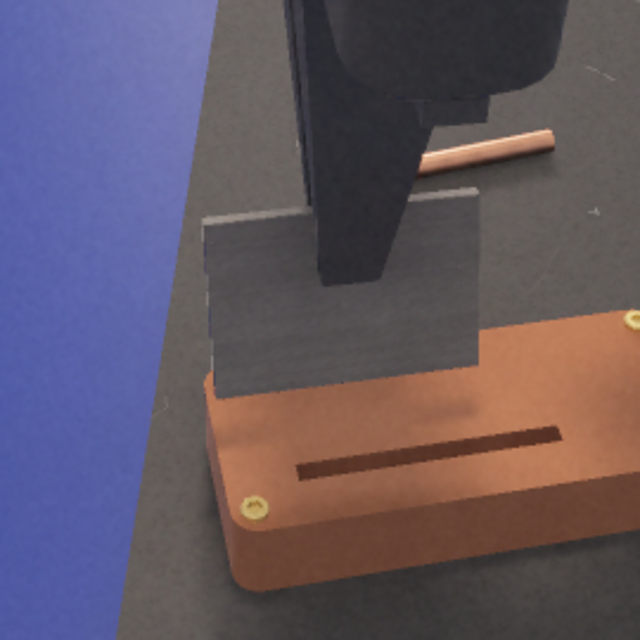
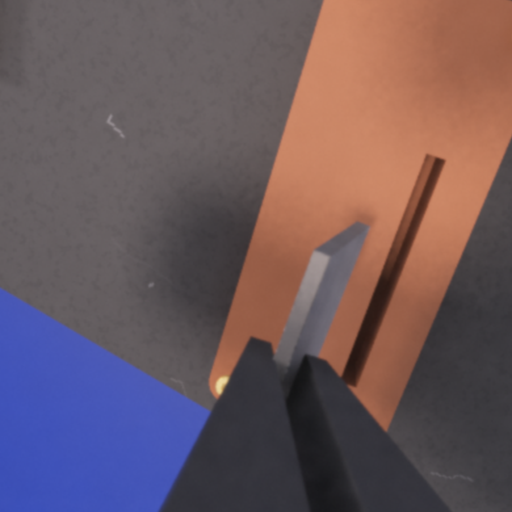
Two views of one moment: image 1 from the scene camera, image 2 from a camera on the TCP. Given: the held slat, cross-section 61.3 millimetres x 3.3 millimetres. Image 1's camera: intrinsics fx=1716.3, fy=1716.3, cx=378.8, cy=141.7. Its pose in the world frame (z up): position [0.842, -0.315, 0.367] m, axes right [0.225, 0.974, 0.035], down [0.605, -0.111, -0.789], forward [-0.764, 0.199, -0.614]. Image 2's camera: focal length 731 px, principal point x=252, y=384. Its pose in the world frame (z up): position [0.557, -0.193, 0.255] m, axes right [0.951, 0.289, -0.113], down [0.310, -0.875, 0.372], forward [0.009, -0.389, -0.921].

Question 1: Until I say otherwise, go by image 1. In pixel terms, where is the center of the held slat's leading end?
x=347, y=379
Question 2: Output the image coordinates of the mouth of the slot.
x=430, y=452
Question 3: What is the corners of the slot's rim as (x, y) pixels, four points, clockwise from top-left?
x=295, y=464, x=556, y=425, x=563, y=440, x=299, y=481
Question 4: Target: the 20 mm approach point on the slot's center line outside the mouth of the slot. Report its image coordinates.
x=435, y=392
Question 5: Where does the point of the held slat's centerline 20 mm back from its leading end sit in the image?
x=345, y=305
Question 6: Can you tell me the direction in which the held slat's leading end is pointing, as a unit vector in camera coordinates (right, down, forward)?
[0.02, 0.89, 0.45]
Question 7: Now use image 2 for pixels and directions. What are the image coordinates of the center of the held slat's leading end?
x=317, y=340
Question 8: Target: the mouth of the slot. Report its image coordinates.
x=389, y=278
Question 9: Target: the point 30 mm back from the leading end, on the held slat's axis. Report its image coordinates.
x=287, y=376
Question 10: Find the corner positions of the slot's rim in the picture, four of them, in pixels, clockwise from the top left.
x=426, y=153, x=446, y=159, x=356, y=387, x=339, y=382
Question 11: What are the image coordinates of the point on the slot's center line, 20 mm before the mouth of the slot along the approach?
x=394, y=298
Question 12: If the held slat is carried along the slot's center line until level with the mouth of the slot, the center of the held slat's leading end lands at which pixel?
x=319, y=323
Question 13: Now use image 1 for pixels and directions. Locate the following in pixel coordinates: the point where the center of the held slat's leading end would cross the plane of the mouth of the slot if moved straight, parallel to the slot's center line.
x=346, y=422
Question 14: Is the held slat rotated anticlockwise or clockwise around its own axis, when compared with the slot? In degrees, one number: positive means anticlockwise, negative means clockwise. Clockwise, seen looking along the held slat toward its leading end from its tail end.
-2
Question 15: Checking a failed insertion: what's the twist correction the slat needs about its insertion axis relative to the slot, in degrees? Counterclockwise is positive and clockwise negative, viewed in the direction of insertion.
2°
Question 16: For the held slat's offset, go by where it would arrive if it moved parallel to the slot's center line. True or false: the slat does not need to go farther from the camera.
True
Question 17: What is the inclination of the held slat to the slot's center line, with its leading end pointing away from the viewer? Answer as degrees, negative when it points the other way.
-11
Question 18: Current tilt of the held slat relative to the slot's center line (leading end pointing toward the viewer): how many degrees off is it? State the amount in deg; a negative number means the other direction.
+11
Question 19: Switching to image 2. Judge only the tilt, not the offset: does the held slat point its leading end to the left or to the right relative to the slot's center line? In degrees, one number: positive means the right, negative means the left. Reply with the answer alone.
+11
